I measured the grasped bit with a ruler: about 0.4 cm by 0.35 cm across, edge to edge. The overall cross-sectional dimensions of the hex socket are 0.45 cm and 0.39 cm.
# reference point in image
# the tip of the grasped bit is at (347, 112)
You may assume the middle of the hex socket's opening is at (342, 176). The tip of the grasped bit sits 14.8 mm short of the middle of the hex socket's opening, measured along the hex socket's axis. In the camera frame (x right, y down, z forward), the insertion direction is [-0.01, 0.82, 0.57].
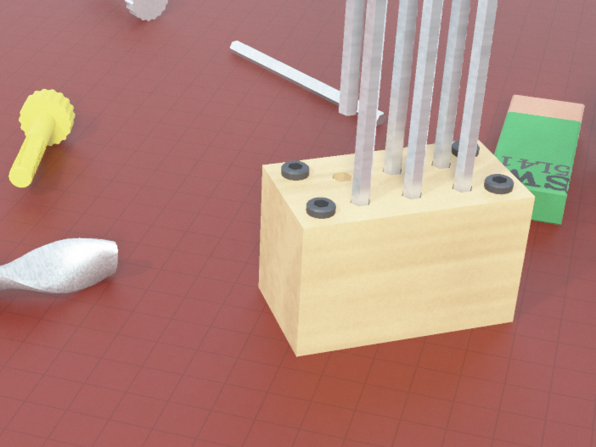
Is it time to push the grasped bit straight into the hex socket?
Yes. It's lined up and straight, so slide it straight in.
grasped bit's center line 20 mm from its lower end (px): (354, 18)
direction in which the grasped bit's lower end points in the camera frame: [0.00, 0.82, 0.57]
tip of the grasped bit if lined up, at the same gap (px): (347, 112)
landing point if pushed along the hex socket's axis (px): (343, 176)
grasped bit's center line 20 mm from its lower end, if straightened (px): (354, 18)
